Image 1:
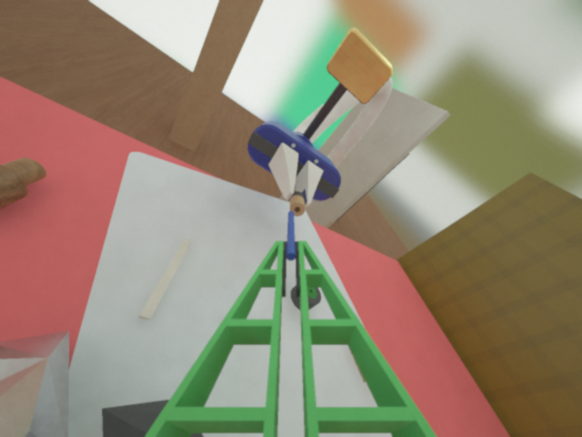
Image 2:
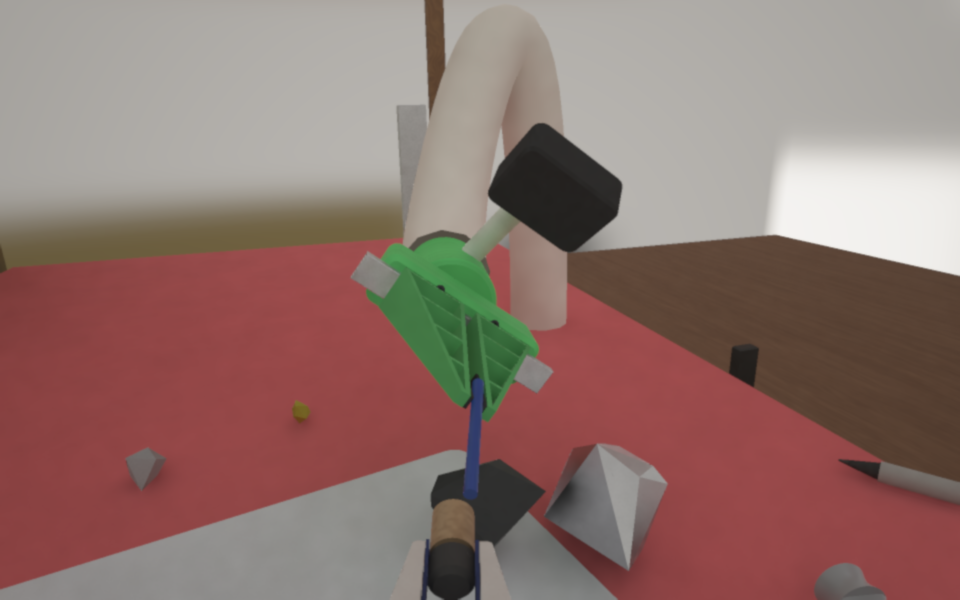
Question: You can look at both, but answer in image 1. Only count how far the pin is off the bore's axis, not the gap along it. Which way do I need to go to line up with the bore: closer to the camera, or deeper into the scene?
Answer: Deeper into the scene.
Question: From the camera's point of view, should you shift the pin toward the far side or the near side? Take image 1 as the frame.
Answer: The far side
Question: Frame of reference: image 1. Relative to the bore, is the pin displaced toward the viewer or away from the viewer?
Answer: Toward the viewer
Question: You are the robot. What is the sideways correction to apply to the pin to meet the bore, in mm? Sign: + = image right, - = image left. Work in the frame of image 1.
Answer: +4.7 mm
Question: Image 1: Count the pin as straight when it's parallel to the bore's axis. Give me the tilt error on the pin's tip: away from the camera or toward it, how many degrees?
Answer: Away from the camera, 7°
